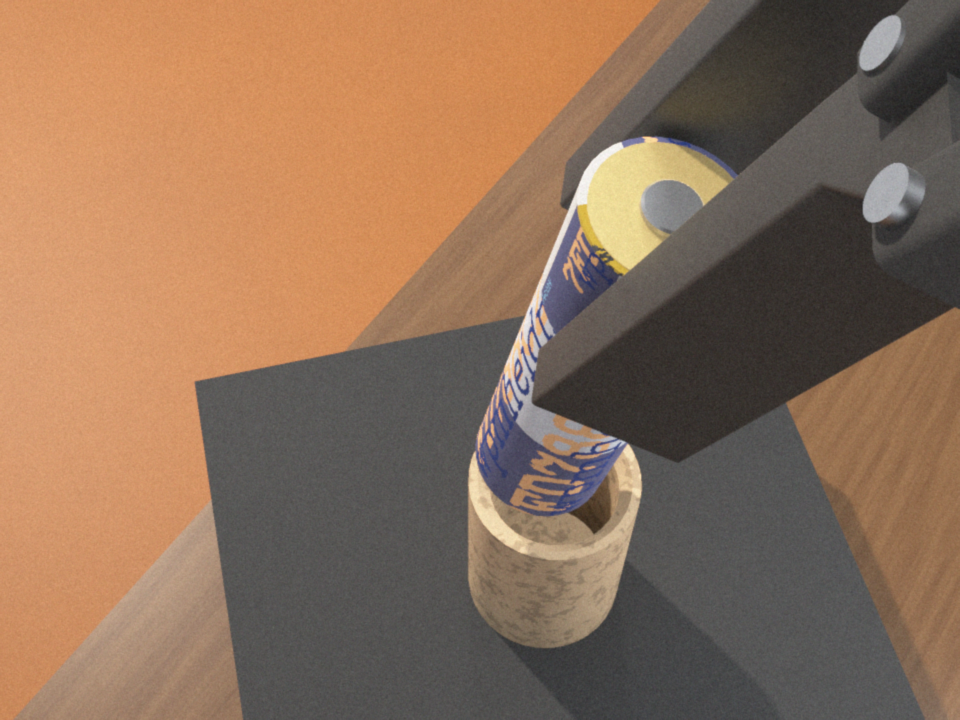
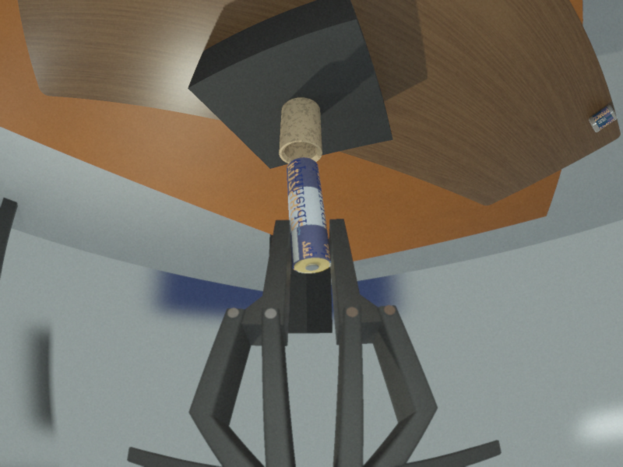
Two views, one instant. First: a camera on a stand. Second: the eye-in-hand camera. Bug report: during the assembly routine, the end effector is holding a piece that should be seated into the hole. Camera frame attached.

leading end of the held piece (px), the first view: [539, 454]
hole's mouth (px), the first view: [554, 479]
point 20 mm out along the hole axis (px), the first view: [562, 419]
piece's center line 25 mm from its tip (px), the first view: [576, 387]
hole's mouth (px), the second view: [300, 153]
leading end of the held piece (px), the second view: [302, 168]
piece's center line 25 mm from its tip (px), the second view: [305, 198]
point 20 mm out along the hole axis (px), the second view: [300, 179]
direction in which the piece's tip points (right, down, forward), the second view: [-0.09, -0.86, 0.50]
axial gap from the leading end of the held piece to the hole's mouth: 9.8 mm
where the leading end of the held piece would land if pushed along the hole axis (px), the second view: [302, 156]
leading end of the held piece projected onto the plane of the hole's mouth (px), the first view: [537, 483]
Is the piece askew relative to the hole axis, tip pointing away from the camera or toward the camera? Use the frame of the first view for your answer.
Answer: away
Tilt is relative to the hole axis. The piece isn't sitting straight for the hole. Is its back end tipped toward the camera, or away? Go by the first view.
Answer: Toward
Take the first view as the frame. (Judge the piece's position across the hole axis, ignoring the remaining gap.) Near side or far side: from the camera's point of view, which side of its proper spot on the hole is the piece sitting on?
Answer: Near side
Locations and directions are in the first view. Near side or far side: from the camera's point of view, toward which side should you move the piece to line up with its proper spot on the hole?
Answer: Far side
